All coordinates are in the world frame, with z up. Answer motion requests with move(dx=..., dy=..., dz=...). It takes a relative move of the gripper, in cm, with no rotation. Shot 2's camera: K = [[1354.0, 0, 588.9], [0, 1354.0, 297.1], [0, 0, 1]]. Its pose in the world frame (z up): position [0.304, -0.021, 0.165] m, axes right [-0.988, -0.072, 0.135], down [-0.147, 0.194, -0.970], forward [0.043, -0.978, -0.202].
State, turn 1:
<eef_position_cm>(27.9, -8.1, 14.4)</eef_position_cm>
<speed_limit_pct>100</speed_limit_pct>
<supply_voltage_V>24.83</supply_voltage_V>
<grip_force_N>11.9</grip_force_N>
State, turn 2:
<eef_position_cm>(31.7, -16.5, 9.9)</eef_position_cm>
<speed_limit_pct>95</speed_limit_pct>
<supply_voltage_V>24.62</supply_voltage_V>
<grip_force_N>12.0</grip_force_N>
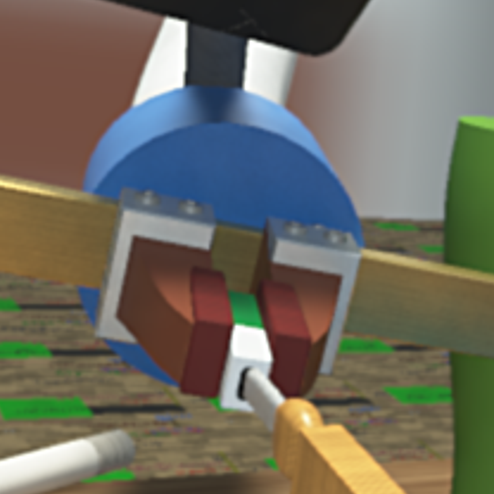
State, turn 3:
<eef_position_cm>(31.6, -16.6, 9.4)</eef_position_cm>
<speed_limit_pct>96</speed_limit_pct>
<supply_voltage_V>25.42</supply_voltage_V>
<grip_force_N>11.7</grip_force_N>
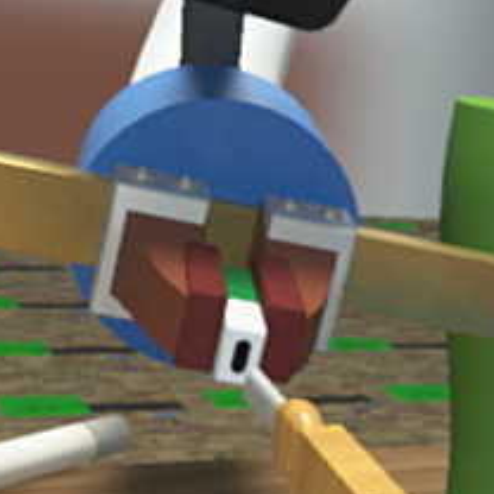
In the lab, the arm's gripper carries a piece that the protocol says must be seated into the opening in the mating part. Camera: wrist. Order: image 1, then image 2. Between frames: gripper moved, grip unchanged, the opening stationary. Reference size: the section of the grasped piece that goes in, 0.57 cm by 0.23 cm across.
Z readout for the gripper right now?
9.4 cm

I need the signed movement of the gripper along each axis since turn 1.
(3.7, -8.5, -5.0)

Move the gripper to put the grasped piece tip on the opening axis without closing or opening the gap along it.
move(dx=0.1, dy=0.1, dz=0.2)
